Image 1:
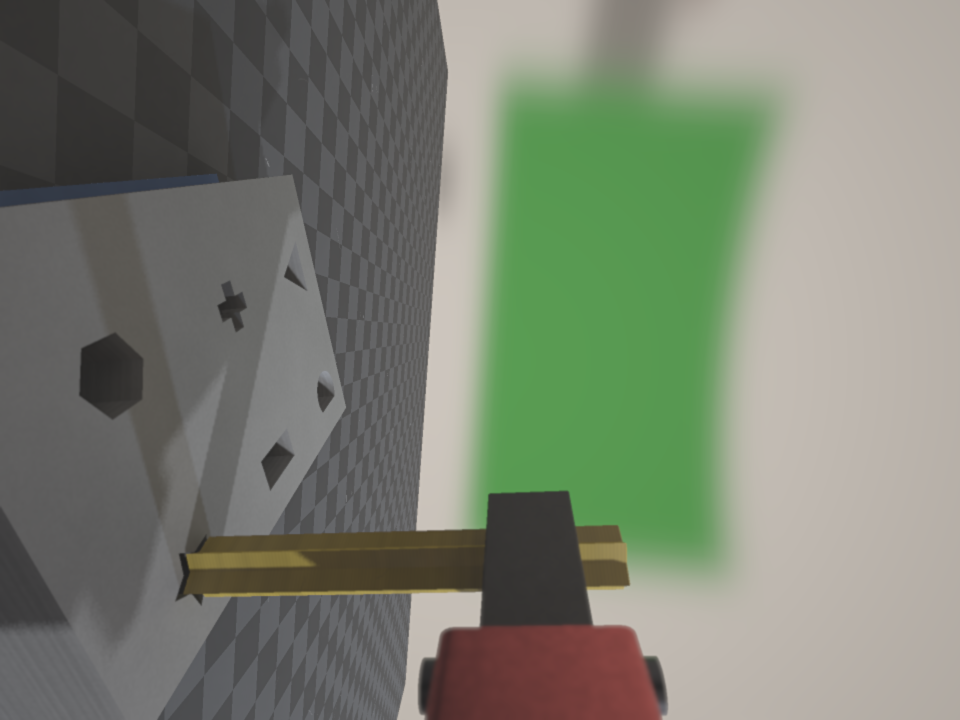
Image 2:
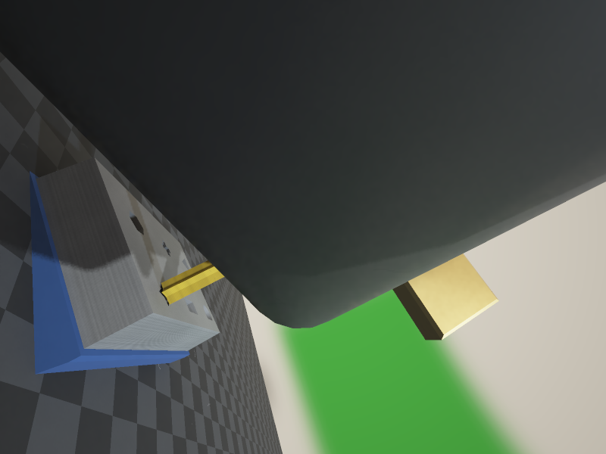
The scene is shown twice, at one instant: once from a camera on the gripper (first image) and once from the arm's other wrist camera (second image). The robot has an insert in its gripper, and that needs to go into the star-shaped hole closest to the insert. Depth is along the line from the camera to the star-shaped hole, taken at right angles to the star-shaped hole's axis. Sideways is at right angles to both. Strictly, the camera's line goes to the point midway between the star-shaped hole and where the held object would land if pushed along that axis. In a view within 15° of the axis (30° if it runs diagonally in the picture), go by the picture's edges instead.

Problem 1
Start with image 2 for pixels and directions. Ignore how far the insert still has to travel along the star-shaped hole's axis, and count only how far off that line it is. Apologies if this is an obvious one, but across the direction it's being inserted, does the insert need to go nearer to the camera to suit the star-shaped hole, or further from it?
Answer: nearer
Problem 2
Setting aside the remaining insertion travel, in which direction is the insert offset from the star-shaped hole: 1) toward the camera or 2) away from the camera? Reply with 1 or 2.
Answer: 2
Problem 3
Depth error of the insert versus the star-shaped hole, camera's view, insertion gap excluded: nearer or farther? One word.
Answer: farther
